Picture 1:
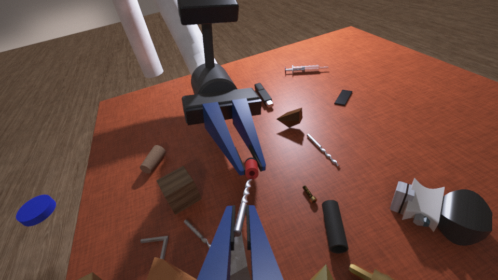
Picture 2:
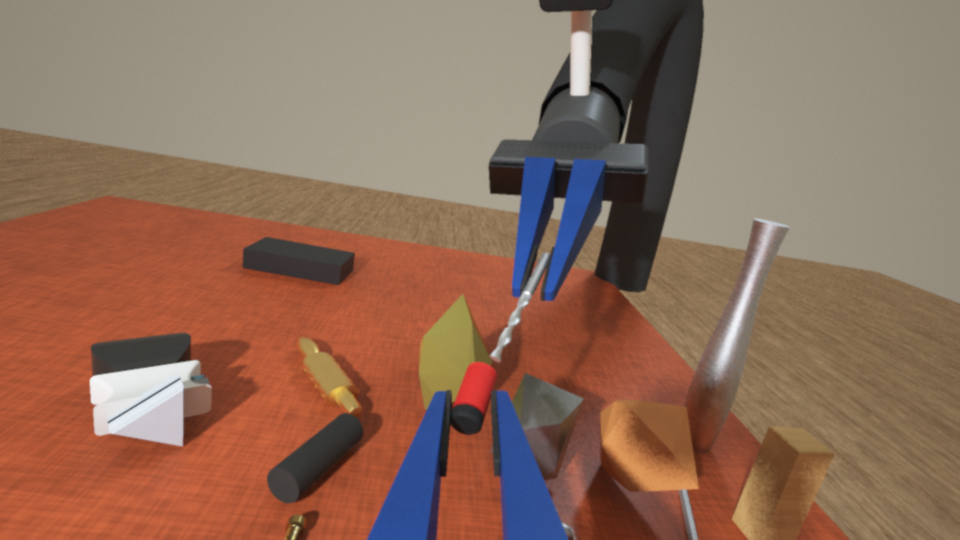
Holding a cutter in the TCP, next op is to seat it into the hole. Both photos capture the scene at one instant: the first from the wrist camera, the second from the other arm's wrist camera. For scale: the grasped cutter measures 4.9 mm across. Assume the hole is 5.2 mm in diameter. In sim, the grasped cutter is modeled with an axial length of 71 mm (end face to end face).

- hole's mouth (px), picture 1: [252, 173]
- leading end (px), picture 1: [249, 180]
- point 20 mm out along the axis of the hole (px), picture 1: [253, 184]
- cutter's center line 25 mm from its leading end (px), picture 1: [246, 195]
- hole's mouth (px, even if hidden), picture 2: [481, 373]
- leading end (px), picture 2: [495, 359]
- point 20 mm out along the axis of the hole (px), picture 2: [494, 337]
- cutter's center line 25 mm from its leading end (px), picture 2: [516, 317]
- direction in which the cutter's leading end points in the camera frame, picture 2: [-0.39, 0.58, -0.71]
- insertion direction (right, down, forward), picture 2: [-0.26, 0.57, -0.78]
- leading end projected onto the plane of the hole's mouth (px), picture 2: [489, 377]
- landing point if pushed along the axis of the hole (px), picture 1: [249, 175]
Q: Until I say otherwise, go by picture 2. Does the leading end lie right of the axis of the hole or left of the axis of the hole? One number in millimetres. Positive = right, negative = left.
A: 3.1
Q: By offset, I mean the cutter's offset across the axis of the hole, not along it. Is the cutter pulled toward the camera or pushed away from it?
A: pushed
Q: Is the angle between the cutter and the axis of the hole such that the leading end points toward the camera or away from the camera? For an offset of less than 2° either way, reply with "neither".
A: away
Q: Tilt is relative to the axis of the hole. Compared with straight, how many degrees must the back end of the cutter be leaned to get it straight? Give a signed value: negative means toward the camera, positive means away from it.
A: +5°
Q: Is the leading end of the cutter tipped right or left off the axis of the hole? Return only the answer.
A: left
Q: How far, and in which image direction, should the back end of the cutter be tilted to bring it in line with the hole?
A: 7° to the left
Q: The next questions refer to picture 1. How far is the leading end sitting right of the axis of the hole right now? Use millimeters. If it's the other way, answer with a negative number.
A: -2.8
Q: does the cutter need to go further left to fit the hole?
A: no
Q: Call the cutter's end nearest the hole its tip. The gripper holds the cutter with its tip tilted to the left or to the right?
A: The tip is tilted to the right.
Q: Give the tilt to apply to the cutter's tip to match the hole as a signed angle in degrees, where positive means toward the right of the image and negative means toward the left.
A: -8°
